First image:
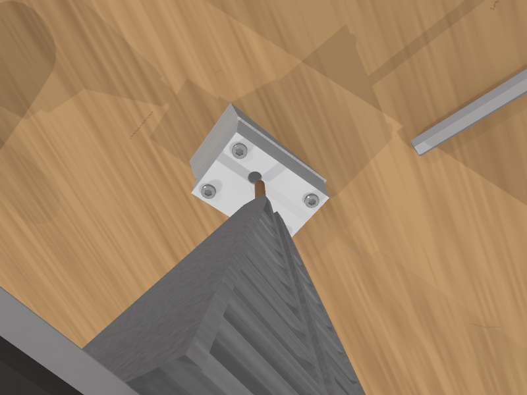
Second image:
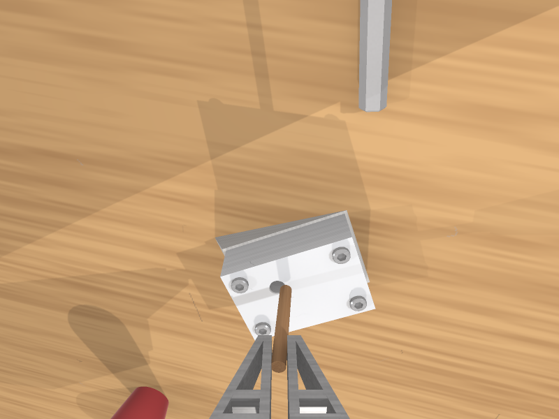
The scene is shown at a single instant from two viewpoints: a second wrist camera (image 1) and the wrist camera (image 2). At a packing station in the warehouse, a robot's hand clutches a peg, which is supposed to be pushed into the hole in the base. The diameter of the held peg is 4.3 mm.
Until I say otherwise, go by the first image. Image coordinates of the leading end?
(259, 184)

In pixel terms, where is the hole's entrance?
(255, 177)

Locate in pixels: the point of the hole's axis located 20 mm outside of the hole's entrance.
(254, 200)

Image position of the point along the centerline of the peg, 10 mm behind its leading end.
(260, 193)

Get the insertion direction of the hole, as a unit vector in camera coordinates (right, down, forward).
[0.00, -0.47, 0.88]

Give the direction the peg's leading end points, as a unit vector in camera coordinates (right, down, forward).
[-0.03, -0.38, 0.93]

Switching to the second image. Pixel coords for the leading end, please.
(285, 289)

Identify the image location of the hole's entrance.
(277, 287)

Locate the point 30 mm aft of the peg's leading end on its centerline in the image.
(280, 349)

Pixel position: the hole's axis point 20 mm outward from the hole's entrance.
(277, 327)

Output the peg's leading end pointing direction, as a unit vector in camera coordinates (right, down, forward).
[0.07, -0.39, 0.92]

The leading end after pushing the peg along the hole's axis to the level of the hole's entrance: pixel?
(285, 286)

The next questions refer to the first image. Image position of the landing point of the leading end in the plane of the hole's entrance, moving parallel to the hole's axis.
(259, 183)

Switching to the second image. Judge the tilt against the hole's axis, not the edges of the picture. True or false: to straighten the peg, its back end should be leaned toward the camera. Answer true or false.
false

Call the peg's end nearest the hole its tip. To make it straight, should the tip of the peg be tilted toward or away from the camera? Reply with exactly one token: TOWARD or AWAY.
TOWARD

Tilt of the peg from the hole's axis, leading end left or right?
right

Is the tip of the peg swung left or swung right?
It's swung right.

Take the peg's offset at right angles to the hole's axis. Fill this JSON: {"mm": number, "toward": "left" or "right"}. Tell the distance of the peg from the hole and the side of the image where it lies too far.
{"mm": 3.1, "toward": "right"}

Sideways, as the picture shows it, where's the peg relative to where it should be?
Too far right

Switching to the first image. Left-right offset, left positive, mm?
-2.0 mm

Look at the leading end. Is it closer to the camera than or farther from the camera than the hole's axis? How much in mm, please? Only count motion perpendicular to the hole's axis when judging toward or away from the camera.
farther, 2.3 mm

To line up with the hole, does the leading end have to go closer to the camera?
yes
